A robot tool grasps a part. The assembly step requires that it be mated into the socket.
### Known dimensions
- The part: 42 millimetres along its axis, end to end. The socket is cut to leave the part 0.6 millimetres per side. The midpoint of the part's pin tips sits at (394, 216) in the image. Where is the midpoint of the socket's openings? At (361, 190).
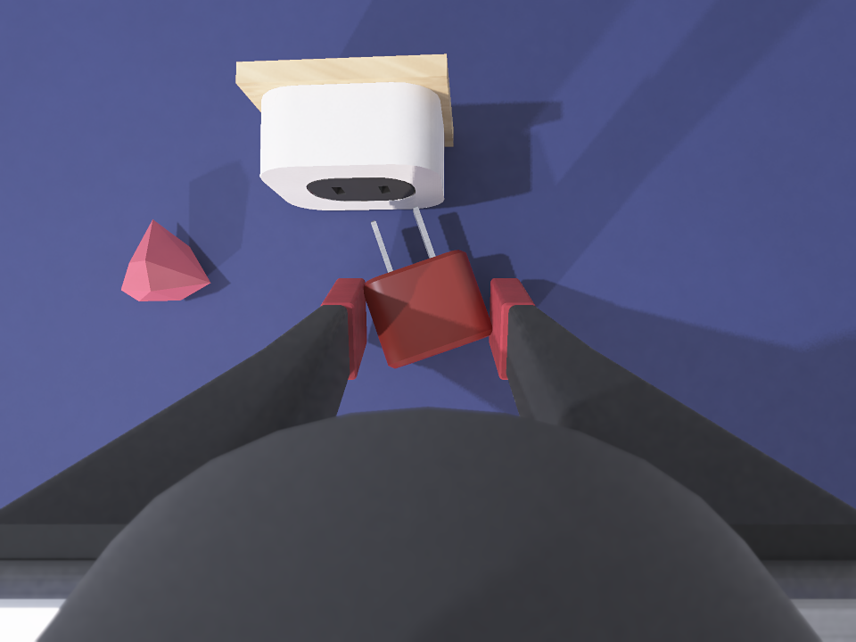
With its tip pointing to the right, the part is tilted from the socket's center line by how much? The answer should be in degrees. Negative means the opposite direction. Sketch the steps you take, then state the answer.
Tip at (394, 216)
30 mm back along its center line: (428, 313)
If it were straight, that would be at (394, 319)
The difference has a component of 34.2 px to the right
At about 3.49 px/mm, that's 34.2 / 3.49 = 9.8 mm
Its tail end leans asin(9.8 / 30) = 19° that way, so its tip points to the left
Final answer: -19
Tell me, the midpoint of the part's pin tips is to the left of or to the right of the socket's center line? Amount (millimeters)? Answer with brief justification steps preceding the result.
Tip at (394, 216), socket at (361, 190)
Gap along the axis ≈ 4.9 mm
Pushed straight in, it lands at (394, 199)
Its miss has a component of 32.9 px to the right
Scale that way ≈ 3.56 px/mm
Offset = 32.9 / 3.56 = 9.2 mm
Final answer: right, 9.2 mm
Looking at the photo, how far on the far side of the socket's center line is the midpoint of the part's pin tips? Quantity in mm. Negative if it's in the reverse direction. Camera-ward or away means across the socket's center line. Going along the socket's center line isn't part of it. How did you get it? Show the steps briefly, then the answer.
Tip at (394, 216), socket at (361, 190)
Gap along the axis ≈ 4.9 mm
Pushed straight in, it lands at (394, 199)
Its miss has a component of 8.4 px further from the camera
Scale that way ≈ 0.95 px/mm
Offset = 8.4 / 0.95 = 8.8 mm
Final answer: 8.8
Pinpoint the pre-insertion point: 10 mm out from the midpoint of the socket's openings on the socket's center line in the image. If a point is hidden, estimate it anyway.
(361, 226)
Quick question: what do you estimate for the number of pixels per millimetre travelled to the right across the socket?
3.7
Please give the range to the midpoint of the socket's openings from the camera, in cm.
17.3 cm
